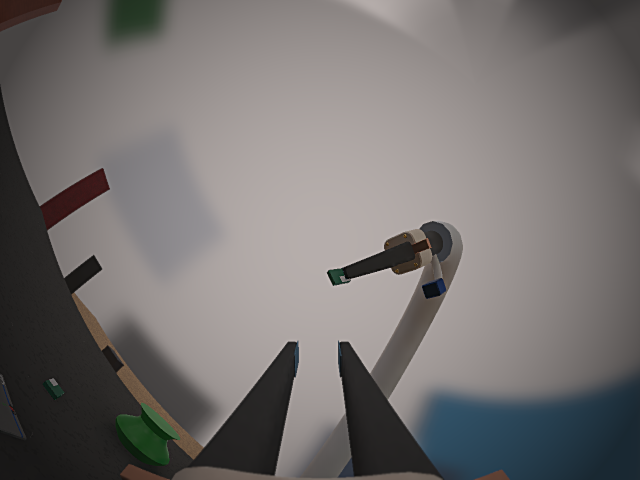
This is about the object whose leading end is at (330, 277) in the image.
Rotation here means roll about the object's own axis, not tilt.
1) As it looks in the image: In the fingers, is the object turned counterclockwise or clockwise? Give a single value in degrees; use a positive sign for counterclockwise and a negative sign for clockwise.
20
